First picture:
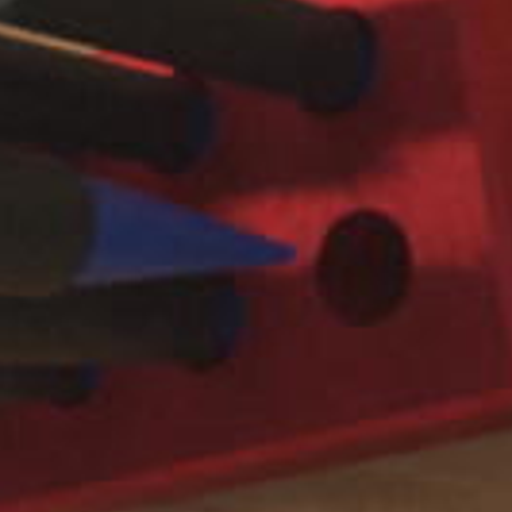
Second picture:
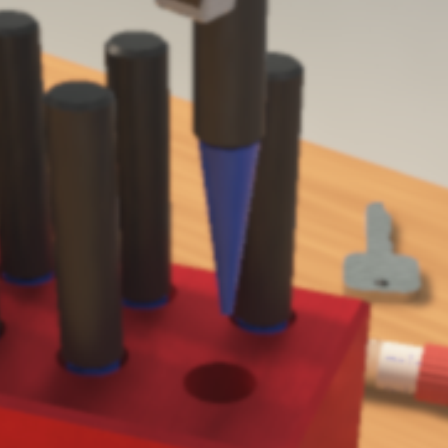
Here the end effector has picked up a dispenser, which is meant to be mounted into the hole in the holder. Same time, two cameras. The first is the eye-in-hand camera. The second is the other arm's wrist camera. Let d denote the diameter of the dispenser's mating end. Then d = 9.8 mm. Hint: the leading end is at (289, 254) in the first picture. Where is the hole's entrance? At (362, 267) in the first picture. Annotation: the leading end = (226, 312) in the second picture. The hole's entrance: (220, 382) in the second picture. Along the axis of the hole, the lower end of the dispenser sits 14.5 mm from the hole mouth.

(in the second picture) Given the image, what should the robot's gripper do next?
It's lined up and straight, so guide it straight in.
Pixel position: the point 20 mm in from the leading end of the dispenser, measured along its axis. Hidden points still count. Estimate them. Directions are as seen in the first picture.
(153, 239)
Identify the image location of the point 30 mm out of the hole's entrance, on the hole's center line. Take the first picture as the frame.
(181, 247)
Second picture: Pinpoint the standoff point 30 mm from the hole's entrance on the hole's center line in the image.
(222, 231)
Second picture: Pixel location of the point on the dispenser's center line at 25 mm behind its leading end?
(227, 177)
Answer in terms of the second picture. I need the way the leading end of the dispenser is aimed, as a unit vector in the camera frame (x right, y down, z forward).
[-0.05, 0.79, 0.61]
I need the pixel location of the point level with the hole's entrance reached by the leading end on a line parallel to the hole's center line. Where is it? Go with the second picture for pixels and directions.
(225, 382)
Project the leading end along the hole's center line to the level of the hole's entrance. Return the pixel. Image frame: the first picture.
(368, 263)
